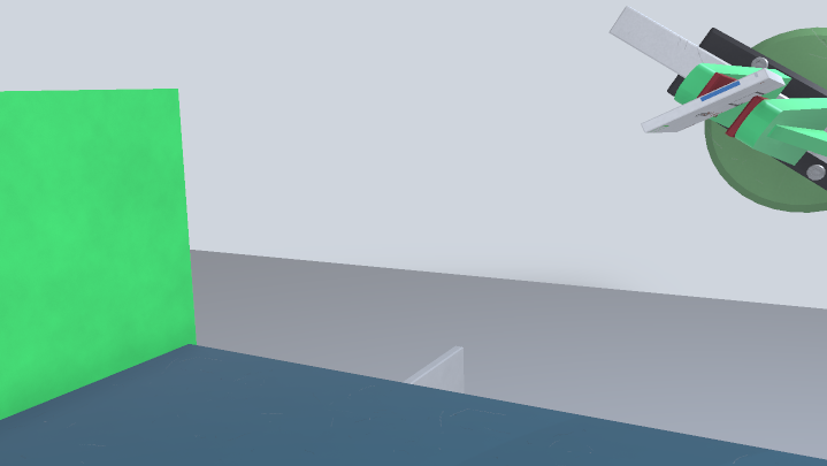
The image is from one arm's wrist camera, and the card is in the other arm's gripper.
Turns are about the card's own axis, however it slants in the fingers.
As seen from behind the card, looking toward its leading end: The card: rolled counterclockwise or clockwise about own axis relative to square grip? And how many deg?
Counterclockwise, 32°
